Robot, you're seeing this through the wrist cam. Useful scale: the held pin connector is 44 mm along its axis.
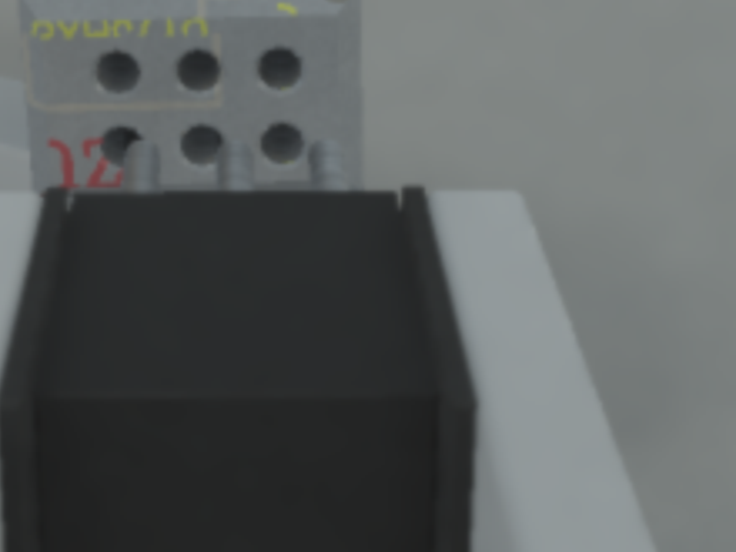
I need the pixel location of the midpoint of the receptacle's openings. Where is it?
[200, 110]
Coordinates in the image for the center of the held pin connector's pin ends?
[234, 197]
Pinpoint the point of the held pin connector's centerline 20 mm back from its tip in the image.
[235, 315]
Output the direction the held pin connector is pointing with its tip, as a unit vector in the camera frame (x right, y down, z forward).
[0.01, -0.28, 0.96]
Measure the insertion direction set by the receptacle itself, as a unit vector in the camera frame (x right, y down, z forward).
[0.04, -0.28, 0.96]
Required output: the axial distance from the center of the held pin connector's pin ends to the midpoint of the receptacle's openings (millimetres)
19
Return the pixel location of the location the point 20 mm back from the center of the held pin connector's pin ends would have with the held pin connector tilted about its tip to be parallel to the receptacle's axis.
[227, 314]
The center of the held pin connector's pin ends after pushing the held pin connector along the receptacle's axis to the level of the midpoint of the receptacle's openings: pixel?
[239, 113]
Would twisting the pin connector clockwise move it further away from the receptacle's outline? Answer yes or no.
Yes
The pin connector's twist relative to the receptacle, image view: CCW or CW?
CW
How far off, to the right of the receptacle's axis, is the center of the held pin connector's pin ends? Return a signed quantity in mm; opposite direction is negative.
4
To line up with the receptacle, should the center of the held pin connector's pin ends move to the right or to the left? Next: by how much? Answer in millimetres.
4 mm left
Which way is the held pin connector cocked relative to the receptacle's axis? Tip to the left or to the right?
Left
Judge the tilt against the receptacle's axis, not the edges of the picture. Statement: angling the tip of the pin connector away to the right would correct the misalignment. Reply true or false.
true
